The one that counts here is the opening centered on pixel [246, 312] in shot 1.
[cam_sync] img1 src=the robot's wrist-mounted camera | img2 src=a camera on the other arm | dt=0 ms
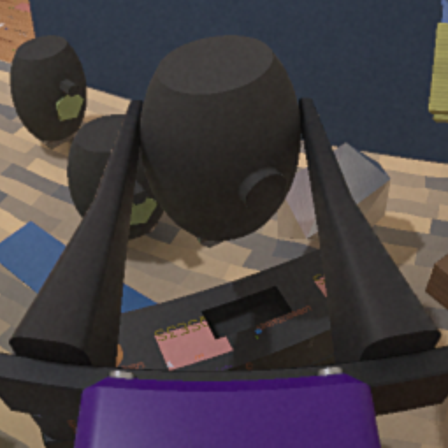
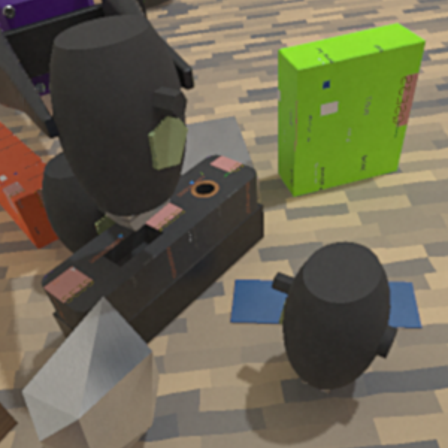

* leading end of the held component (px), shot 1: (230, 226)
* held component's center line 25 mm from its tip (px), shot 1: (225, 178)
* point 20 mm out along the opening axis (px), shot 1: (246, 281)
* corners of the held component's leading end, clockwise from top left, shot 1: (196, 230), (249, 206), (264, 222), (209, 248)
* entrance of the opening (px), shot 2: (133, 244)
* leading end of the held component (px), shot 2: (144, 213)
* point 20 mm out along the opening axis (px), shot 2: (123, 212)
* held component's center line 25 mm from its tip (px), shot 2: (132, 161)
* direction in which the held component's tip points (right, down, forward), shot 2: [0.09, 0.70, 0.71]
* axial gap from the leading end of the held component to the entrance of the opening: 29 mm
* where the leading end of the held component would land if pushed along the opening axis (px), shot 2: (156, 262)
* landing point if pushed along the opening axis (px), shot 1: (231, 274)
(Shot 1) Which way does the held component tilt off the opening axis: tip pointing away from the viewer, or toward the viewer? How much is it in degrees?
2 degrees away
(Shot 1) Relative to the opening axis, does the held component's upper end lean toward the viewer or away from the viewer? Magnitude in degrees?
2 degrees toward
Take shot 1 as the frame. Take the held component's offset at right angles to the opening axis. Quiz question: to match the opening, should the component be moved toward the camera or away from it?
Toward it
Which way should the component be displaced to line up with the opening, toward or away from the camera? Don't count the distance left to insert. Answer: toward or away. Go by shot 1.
toward
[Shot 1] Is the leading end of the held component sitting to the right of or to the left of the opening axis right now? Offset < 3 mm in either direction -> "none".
left
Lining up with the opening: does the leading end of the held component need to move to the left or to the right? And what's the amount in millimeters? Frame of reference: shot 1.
5 mm right
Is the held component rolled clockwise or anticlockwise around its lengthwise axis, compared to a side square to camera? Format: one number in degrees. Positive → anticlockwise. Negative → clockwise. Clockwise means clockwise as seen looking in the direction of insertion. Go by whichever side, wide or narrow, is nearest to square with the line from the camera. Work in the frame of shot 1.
26
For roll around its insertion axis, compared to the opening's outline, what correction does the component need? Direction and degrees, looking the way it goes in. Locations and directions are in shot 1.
Clockwise 7°
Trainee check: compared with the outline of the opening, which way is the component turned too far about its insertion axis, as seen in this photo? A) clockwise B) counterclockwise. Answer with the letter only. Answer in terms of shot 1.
B
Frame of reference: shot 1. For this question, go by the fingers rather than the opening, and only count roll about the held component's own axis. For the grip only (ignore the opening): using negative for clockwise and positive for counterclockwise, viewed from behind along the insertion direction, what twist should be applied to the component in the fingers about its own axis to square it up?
-29°
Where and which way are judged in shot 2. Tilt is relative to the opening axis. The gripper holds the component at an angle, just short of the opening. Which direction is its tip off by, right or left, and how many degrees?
Left, 2 degrees
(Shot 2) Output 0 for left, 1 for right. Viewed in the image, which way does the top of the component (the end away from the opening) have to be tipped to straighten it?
0
